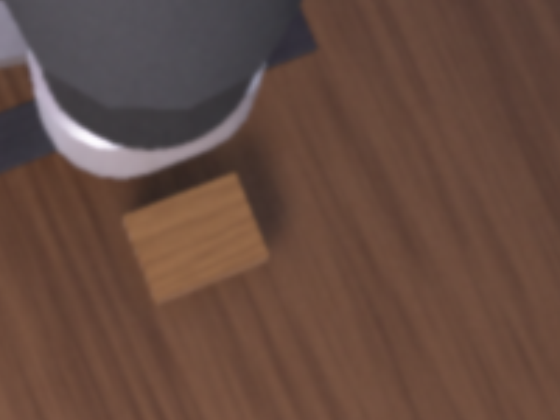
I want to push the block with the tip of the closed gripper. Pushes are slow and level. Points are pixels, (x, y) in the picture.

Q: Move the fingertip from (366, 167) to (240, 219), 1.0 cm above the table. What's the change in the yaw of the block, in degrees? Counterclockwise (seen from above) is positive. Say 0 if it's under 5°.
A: 0
